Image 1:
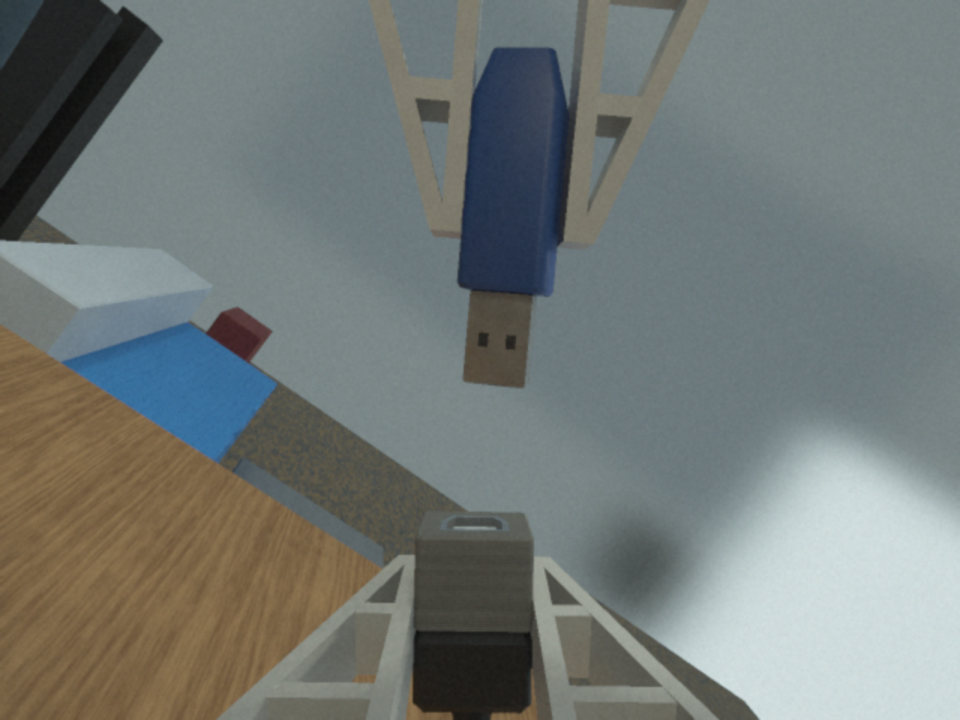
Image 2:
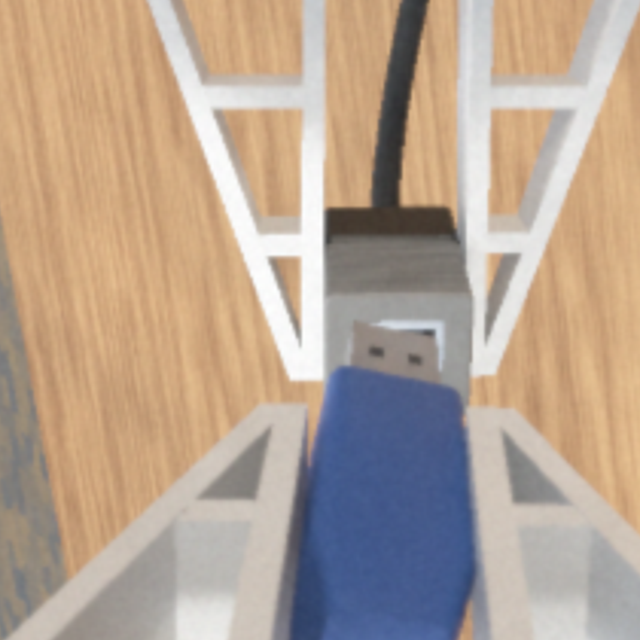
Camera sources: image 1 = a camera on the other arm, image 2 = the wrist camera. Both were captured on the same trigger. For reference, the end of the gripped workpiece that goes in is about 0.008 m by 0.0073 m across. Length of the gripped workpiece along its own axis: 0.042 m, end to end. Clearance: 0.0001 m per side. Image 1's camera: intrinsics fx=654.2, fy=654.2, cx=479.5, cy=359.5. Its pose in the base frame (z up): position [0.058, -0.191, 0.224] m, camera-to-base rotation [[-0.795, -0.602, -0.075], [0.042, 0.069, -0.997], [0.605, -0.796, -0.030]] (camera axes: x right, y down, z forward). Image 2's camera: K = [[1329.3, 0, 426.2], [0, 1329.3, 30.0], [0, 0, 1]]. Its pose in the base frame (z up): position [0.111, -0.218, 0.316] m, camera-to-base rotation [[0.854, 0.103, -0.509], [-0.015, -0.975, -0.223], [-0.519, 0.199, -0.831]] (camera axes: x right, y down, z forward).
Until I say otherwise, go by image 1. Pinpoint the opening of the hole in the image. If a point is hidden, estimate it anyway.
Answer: [474, 523]
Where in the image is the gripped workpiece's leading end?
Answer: [497, 383]
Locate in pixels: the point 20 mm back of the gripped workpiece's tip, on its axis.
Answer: [511, 230]
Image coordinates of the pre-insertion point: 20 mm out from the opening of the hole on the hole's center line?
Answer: [476, 390]
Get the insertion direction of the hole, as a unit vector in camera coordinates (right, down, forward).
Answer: [-0.02, 1.00, 0.00]
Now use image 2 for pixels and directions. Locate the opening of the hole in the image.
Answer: [398, 358]
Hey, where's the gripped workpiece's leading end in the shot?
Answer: [387, 363]
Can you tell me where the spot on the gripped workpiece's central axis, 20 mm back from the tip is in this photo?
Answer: [384, 479]
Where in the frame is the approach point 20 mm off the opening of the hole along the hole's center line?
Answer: [411, 465]
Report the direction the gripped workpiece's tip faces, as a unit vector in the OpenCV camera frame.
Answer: [-0.02, -0.22, 0.98]
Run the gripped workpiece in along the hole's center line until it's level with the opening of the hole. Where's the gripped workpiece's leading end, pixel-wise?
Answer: [375, 259]
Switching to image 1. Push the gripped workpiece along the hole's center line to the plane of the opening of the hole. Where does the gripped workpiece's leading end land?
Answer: [495, 546]
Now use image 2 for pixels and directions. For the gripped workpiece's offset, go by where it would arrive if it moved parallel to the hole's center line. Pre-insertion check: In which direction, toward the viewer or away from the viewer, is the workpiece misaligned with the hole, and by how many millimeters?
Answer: Toward the viewer, 12.7 mm
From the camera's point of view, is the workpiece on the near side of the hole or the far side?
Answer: The near side.
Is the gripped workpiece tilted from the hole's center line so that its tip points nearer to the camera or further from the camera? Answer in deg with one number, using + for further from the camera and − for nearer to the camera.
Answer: 4.8
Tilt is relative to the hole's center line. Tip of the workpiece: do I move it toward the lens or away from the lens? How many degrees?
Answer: Toward the lens, 4.8°
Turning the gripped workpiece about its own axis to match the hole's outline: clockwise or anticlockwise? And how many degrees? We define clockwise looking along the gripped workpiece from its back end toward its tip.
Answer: 11.7 deg anticlockwise
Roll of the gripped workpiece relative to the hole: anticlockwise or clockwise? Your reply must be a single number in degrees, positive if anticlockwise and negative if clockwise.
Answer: -11.7
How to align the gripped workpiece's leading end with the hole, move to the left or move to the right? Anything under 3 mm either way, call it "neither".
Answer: neither
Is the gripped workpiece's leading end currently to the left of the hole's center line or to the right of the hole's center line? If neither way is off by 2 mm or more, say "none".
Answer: none
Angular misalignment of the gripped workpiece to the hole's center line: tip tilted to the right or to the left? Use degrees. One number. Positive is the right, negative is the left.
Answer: 3.5
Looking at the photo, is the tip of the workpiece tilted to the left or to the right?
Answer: To the right.
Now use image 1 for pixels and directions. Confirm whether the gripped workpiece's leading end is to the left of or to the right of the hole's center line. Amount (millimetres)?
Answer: 3.0 mm right
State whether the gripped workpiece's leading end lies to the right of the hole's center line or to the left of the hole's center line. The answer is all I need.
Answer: right
